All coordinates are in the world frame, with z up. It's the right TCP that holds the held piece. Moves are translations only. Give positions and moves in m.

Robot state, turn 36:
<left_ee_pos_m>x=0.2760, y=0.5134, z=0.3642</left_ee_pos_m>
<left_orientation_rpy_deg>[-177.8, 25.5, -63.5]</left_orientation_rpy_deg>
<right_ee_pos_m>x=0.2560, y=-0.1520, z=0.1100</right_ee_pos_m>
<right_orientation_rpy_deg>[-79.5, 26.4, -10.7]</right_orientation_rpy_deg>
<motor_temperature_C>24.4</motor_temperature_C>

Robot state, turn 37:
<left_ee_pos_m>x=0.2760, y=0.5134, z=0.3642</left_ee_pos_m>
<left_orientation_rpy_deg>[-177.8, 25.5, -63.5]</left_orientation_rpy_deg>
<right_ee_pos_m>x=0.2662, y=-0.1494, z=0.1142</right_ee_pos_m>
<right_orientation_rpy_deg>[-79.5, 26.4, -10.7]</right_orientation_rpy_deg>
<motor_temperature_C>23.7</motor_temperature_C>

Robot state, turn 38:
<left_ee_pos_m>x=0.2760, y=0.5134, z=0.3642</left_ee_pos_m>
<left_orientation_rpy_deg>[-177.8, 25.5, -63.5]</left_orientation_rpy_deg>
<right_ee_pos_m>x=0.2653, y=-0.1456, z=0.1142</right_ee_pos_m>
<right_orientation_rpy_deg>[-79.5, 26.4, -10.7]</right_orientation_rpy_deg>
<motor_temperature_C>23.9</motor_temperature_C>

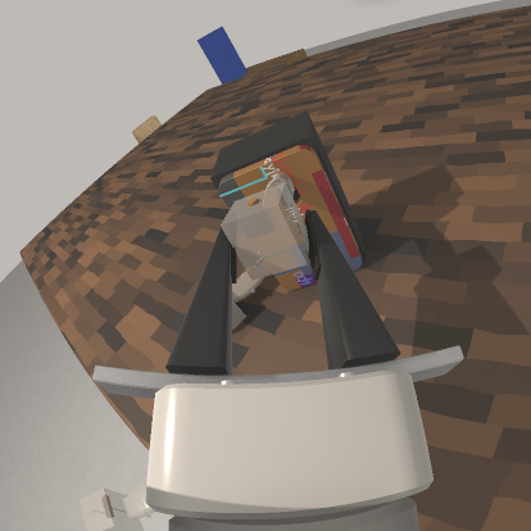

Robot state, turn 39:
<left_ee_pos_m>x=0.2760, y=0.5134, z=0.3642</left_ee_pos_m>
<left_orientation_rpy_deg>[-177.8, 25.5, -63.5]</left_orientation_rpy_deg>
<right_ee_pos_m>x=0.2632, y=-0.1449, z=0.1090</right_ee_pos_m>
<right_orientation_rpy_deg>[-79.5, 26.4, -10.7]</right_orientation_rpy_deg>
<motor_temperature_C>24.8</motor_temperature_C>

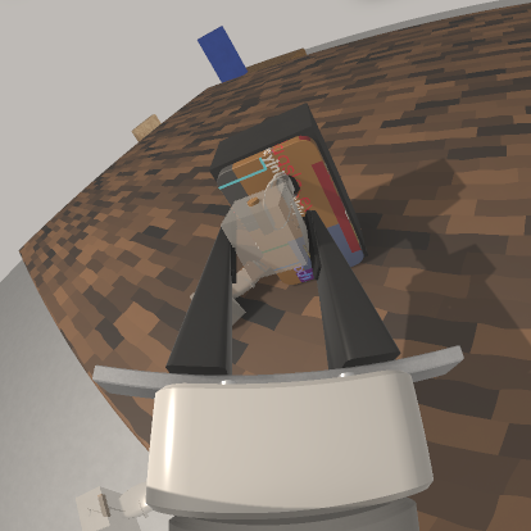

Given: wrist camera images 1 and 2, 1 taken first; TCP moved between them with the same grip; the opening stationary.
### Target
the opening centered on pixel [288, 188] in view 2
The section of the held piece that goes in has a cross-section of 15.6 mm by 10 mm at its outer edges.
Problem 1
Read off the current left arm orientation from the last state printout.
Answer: [-177.8, 25.5, -63.5]

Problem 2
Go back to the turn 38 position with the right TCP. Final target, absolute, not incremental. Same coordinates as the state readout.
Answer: x=0.2653, y=-0.1456, z=0.1142

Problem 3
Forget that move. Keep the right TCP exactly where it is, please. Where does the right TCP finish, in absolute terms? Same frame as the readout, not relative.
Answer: x=0.2632, y=-0.1449, z=0.1090
